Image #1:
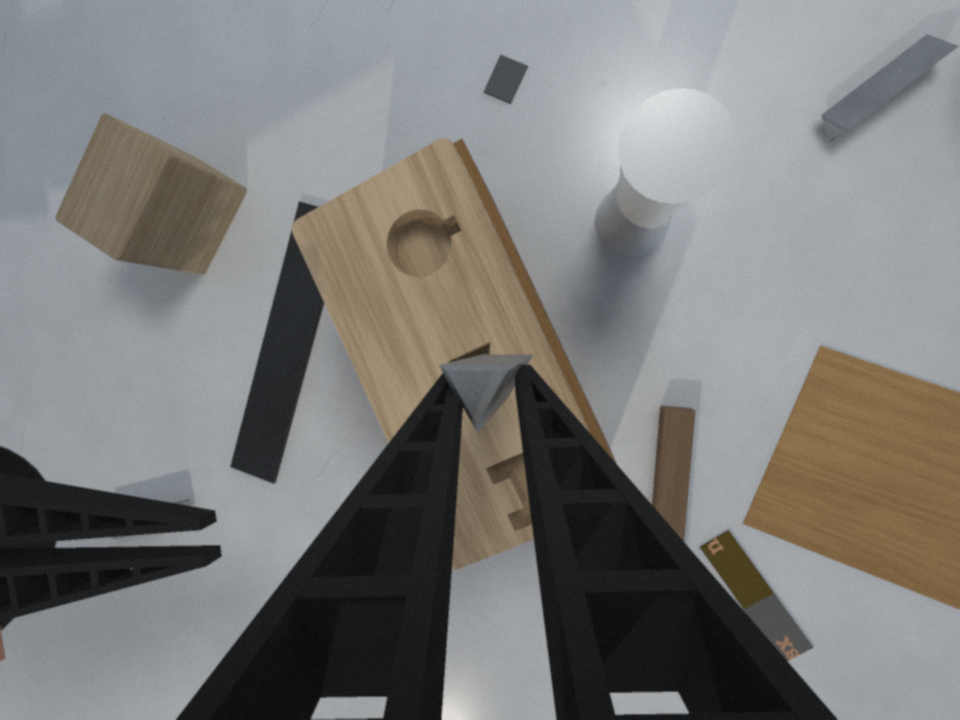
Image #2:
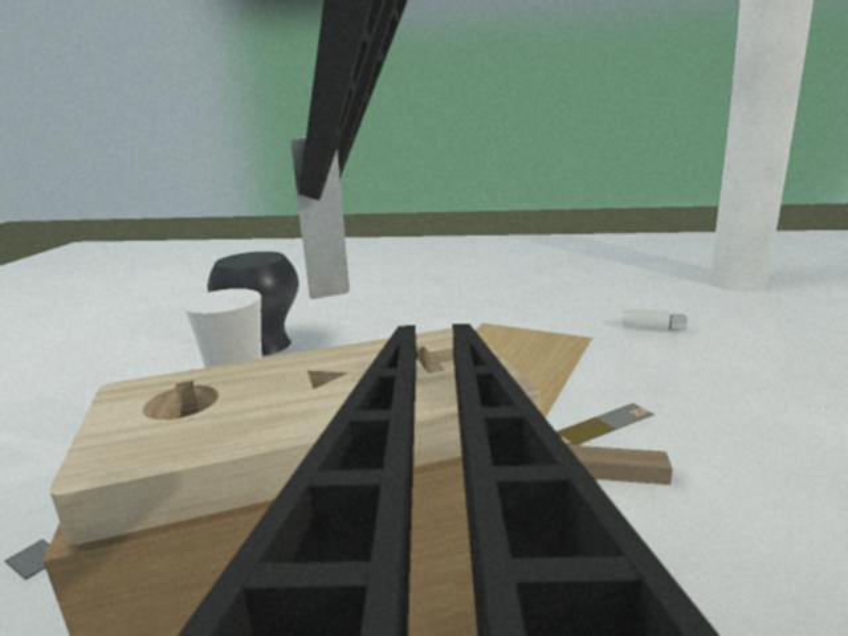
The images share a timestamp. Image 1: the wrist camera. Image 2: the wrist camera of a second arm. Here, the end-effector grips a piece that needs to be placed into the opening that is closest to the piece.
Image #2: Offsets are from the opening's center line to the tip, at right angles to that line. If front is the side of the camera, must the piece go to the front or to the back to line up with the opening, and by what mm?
To the front, 14.2 mm.

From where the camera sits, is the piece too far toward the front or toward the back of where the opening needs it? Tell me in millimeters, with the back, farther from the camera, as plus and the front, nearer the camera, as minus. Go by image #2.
+14.2 mm

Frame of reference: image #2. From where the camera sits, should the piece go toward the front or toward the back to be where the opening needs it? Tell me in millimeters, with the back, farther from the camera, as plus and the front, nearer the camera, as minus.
-14.2 mm

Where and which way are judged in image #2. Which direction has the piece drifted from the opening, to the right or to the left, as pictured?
It has drifted to the right.

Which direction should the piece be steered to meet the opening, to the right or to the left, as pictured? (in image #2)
It should be steered to the left.
